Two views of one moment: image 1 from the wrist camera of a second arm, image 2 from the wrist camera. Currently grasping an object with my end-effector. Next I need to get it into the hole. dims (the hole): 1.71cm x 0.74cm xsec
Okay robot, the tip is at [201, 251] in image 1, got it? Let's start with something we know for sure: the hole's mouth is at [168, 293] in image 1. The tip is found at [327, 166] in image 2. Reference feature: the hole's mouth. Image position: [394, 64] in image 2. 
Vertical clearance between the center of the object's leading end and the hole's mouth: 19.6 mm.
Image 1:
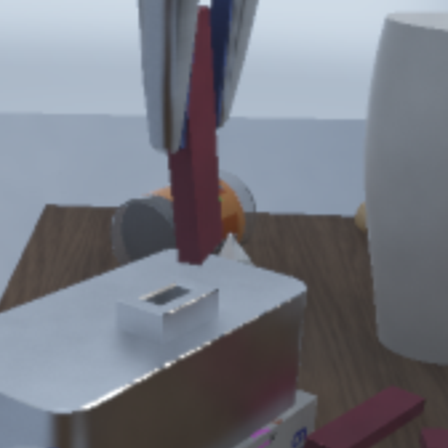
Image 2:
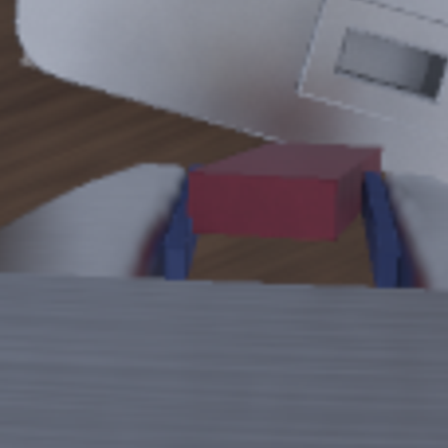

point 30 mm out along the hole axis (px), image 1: [168, 196]
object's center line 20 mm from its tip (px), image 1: [195, 182]
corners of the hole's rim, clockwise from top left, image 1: [141, 298], [176, 283], [194, 289], [160, 304]
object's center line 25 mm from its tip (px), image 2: [305, 179]
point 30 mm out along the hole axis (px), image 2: [414, 73]
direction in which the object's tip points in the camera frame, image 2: [0.15, -0.08, 0.99]
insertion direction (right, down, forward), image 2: [-0.02, -0.12, 0.99]
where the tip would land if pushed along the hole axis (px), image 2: [321, 153]
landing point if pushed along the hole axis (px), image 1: [199, 315]
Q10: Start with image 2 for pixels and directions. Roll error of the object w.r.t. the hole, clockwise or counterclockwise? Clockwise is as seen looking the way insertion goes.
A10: counterclockwise
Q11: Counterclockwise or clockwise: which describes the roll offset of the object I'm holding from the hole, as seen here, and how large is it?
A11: Counterclockwise, 14.1°.
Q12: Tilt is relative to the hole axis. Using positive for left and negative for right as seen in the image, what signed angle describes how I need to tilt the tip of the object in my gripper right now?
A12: 9.6°
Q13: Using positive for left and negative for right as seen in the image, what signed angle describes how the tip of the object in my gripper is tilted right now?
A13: -9.6°
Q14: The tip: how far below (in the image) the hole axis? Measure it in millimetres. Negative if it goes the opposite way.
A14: +15
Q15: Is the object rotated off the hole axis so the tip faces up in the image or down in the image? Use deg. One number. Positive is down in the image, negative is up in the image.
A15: +2.2
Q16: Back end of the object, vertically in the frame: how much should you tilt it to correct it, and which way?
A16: 2.2°, down
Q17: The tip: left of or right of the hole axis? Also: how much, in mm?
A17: 12 mm left
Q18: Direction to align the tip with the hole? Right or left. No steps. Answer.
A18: right
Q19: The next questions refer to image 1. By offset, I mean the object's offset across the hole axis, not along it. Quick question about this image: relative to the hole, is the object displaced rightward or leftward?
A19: It's displaced rightward.
